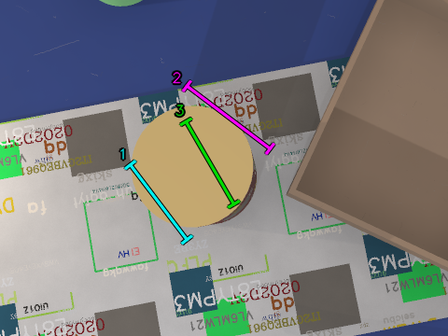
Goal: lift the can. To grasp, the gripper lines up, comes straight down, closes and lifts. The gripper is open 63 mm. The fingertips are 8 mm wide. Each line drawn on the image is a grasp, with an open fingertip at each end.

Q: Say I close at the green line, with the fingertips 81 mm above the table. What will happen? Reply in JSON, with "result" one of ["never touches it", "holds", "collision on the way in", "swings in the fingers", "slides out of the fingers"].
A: {"result": "collision on the way in"}
